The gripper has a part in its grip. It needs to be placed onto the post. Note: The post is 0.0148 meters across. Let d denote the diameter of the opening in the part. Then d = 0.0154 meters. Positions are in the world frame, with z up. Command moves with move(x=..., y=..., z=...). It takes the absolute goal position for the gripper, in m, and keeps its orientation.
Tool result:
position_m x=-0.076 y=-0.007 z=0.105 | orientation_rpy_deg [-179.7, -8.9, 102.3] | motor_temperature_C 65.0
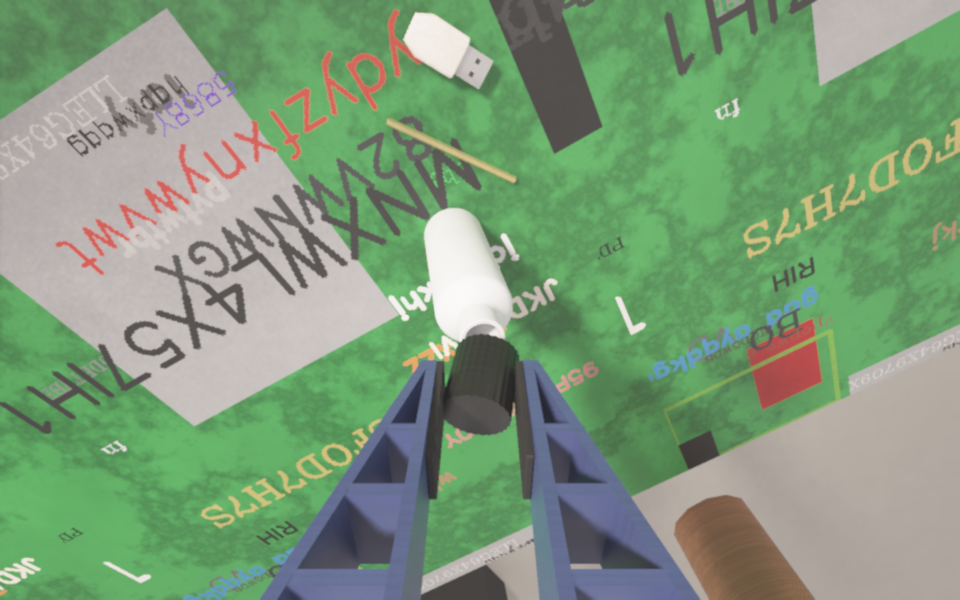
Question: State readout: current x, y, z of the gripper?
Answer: x=-0.076 y=-0.007 z=0.105
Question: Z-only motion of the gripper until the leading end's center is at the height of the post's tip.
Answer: move(x=-0.076, y=-0.007, z=0.098)
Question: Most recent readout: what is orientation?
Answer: [-179.7, -8.9, 102.3]
